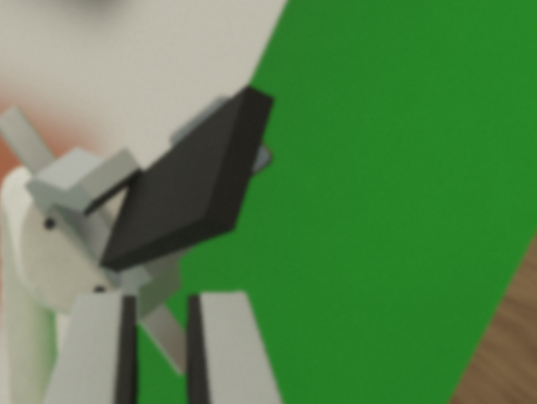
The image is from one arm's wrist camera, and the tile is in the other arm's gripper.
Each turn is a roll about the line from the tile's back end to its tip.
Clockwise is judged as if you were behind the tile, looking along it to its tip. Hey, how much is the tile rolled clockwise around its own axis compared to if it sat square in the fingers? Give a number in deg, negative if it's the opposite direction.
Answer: 32

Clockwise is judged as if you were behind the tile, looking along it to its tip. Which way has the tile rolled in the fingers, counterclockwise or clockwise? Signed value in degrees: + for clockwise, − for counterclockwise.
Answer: 32

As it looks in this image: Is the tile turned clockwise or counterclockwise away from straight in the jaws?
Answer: Counterclockwise
